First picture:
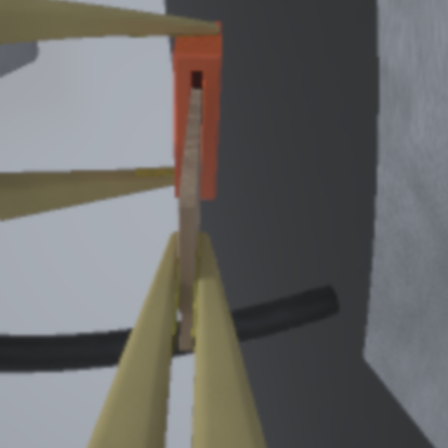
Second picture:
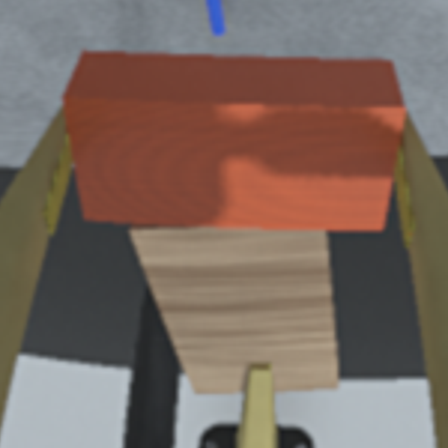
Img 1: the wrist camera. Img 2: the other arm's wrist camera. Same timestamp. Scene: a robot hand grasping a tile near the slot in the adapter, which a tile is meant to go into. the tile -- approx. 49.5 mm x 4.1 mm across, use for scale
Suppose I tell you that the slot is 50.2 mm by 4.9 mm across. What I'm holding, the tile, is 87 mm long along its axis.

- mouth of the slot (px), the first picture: (196, 127)
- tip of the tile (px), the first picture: (196, 147)
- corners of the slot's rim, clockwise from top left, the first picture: (190, 71), (203, 71), (200, 176), (189, 176)
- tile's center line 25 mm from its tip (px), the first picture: (194, 176)
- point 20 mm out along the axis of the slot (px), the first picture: (194, 154)
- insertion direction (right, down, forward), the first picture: [0.02, -0.59, 0.80]
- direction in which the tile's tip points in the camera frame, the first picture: [0.02, -0.47, 0.88]
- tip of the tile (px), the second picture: (225, 221)
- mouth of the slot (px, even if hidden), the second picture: (247, 204)
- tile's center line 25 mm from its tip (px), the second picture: (239, 281)
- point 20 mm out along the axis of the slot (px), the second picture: (246, 257)
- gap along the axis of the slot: 6.6 mm
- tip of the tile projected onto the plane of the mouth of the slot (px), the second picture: (225, 202)
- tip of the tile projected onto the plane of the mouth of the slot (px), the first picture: (196, 138)
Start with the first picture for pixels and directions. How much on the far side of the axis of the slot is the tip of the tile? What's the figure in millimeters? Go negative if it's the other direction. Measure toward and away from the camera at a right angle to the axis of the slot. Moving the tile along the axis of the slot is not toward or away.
5.4
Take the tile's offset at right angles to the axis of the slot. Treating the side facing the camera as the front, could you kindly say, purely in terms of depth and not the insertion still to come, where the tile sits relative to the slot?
Behind it
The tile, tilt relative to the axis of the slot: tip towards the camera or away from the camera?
away
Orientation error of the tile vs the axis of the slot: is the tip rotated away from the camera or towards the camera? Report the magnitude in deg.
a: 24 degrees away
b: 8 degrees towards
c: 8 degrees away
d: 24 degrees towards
c
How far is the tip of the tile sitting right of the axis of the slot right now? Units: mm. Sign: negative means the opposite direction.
0.5
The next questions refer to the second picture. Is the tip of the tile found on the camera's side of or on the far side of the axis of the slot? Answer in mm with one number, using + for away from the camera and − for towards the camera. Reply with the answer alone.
0.5
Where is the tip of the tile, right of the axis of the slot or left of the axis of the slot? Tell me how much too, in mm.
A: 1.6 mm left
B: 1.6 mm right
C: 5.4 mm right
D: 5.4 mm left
D
